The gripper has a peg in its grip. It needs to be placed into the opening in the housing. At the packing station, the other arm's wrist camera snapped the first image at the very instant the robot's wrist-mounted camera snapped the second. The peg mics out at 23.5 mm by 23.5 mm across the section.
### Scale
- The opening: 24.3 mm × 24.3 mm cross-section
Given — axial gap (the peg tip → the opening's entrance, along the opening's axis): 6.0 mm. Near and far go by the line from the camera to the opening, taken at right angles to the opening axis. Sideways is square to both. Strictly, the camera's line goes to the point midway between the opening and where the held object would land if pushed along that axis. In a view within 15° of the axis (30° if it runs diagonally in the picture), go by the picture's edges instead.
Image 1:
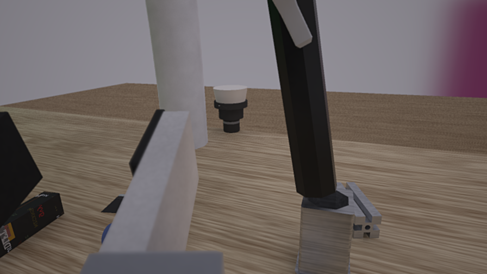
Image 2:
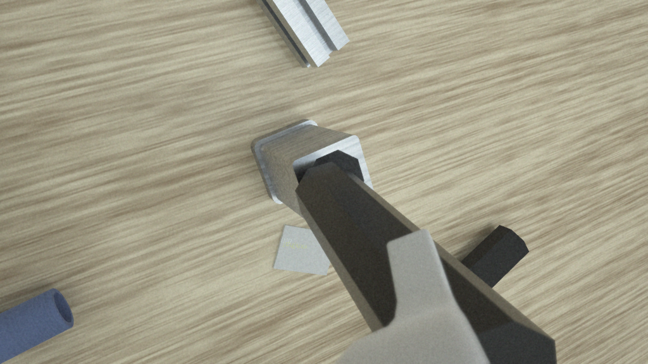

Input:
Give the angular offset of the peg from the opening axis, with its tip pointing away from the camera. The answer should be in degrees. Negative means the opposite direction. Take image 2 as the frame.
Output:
7
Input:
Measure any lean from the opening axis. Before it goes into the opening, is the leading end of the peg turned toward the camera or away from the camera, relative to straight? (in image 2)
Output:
away
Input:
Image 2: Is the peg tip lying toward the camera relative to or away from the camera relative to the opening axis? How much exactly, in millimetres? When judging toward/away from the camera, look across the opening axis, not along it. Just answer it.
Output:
toward, 4.4 mm
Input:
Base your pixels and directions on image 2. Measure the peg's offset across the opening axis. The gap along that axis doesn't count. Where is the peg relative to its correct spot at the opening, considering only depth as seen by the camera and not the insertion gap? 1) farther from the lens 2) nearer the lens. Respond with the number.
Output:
2
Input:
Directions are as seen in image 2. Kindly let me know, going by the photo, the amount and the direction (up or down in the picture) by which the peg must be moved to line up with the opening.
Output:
Up, 5.7 mm
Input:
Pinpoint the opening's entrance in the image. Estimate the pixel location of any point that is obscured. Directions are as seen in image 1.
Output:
(328, 198)
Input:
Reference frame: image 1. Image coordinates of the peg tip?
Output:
(316, 188)
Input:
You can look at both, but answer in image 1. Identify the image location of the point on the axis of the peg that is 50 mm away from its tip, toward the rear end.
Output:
(306, 110)
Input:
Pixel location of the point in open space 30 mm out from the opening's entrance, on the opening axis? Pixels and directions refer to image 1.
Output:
(331, 153)
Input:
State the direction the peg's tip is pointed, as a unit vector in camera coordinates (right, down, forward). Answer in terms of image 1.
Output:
[0.18, 0.95, 0.25]
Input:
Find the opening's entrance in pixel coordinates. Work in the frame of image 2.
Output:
(335, 181)
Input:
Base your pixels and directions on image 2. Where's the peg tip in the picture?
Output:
(326, 193)
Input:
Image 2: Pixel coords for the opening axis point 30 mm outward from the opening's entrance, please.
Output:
(372, 199)
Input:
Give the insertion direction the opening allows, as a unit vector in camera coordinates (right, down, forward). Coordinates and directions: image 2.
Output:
[-0.40, -0.20, 0.89]
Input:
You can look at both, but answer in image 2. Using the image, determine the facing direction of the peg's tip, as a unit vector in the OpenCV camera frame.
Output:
[-0.24, -0.27, 0.93]
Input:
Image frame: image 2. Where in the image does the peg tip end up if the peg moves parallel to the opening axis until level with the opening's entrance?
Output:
(320, 189)
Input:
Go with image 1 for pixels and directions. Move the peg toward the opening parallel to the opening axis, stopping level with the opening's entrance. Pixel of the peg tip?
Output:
(316, 197)
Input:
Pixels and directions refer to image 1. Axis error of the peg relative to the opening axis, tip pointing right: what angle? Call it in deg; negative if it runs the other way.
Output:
10
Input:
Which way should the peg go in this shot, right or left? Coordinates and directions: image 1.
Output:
It should go right.
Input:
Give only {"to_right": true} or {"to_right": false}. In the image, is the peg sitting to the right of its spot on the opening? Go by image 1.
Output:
{"to_right": false}
